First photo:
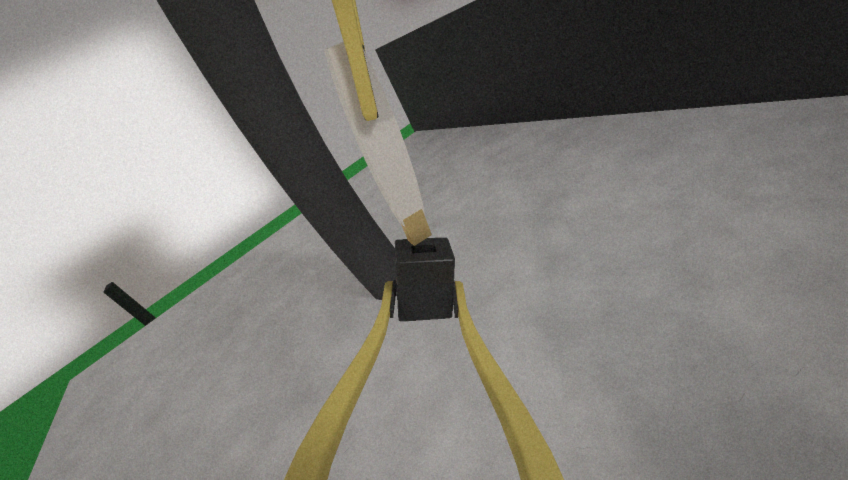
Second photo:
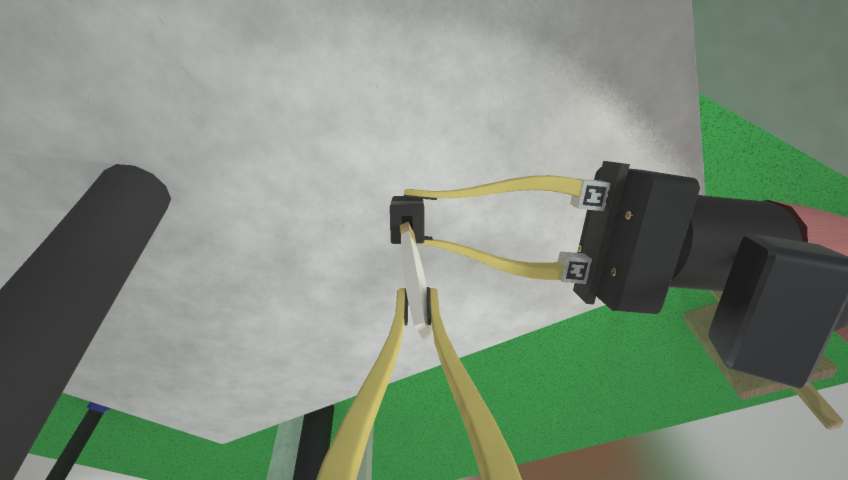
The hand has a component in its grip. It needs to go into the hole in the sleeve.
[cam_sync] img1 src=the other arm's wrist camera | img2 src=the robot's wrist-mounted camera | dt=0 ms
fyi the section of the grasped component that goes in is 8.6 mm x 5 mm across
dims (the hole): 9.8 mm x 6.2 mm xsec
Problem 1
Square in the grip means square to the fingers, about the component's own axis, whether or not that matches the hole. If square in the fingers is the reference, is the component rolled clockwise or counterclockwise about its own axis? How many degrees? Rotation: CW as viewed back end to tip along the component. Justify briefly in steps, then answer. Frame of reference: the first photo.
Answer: Across its tip, its midline runs from (411, 243) to (428, 233)
Square in the fingers, that would run from (410, 241) to (429, 234)
So it's rolled about 22° counterclockwise
Answer: Counterclockwise, 22 deg
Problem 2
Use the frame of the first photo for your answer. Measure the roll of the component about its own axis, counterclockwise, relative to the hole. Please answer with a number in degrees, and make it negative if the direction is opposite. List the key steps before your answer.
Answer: Across its tip, its midline runs from (411, 243) to (428, 233)
Matched to the hole, that would run from (410, 241) to (429, 234)
So it's rolled about 23° counterclockwise
Answer: 23
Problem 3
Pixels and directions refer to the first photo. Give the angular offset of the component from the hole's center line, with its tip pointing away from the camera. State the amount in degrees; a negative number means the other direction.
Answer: 8
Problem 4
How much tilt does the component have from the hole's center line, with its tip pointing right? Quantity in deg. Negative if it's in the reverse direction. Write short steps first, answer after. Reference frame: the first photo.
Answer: Tip at (420, 238)
50 mm back along its center line: (370, 117)
If it were straight, that would be at (419, 104)
The difference has a component of 47.8 px left
At about 3.07 px/mm, that's 47.8 / 3.07 = 15.6 mm
Its back end leans asin(15.6 / 50) = 18° that way, so its tip points right
Answer: 18
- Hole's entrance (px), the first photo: (423, 248)
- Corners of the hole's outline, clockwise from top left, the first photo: (410, 245), (434, 244), (436, 252), (412, 253)
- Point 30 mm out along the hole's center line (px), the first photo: (423, 177)
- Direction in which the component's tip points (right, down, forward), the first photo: [0.31, 0.77, 0.56]
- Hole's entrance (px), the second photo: (407, 224)
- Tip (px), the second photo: (406, 228)
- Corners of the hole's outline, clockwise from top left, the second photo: (401, 216), (412, 215), (412, 232), (401, 232)
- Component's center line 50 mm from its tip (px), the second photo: (417, 291)
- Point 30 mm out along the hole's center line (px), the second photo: (406, 239)
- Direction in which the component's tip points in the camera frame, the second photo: [-0.13, -0.58, 0.81]
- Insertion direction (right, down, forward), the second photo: [-0.03, -0.28, 0.96]
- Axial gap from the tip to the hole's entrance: 4.8 mm
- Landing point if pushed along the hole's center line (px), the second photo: (407, 226)
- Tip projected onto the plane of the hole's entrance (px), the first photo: (420, 248)
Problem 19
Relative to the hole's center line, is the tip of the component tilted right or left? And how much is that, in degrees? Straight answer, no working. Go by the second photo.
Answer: Left, 6 deg
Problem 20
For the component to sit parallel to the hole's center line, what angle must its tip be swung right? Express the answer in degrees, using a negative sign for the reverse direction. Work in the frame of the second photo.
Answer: 6
